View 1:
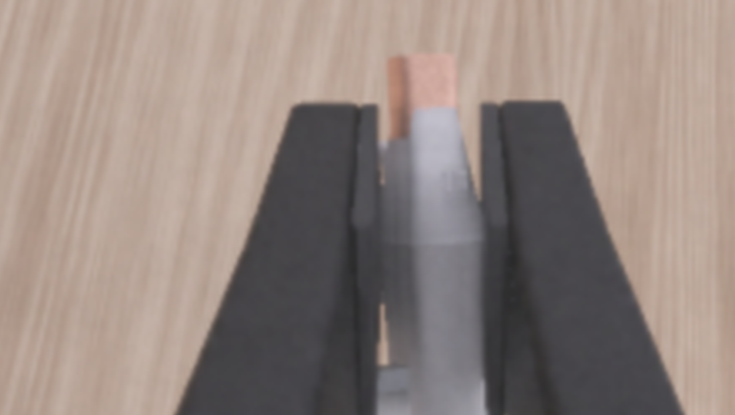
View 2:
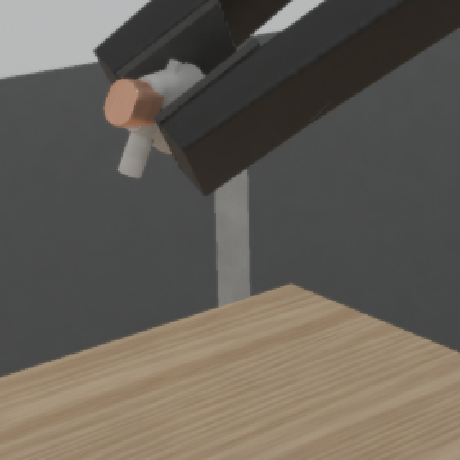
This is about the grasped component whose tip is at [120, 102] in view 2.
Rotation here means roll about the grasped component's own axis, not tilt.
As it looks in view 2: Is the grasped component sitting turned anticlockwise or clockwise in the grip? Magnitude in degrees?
anticlockwise, 20°
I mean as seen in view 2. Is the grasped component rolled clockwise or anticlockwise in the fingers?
anticlockwise
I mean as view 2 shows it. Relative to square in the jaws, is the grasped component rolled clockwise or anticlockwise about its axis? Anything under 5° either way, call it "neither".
anticlockwise
